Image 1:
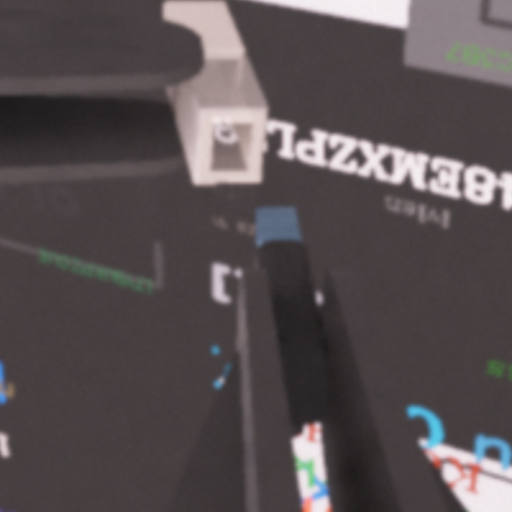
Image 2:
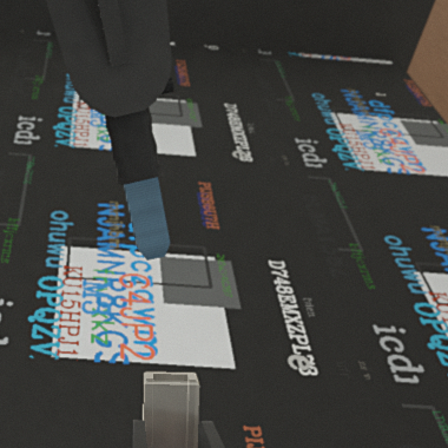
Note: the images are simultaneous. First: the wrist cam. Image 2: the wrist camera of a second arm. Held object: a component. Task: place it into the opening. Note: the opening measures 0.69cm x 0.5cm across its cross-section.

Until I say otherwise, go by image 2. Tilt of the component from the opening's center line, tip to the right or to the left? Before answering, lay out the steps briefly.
Tip at (155, 257)
20 mm back along its center line: (134, 152)
If it were straight, that would be at (157, 149)
The difference has a component of 22.2 px to the left
At about 5.42 px/mm, that's 22.2 / 5.42 = 4.1 mm
Its tail end leans asin(4.1 / 20) = 12° that way, so its tip points to the right
Answer: Right

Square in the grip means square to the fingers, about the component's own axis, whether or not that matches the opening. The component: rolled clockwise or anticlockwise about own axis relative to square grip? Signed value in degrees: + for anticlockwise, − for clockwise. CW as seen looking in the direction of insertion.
3

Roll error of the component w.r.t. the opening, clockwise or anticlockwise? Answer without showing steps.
Anticlockwise

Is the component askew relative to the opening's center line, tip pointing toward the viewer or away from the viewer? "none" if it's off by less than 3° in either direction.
Away

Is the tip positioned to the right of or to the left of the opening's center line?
Left

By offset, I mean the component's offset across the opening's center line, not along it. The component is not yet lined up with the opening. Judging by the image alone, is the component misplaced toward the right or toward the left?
Toward the left
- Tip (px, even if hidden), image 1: (274, 226)
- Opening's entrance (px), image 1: (231, 147)
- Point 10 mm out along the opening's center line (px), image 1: (246, 189)
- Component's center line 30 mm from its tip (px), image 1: (291, 342)
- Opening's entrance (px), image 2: (170, 377)
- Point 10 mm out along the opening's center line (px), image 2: (172, 327)
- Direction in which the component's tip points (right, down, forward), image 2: [0.22, 0.92, 0.32]
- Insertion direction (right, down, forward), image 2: [0.00, 0.98, 0.18]
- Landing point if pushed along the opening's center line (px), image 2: (153, 376)
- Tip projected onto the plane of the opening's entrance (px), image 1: (236, 122)

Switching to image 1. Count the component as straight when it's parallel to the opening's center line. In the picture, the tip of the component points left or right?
right

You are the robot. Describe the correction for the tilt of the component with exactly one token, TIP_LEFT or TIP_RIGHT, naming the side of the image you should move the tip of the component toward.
TIP_LEFT
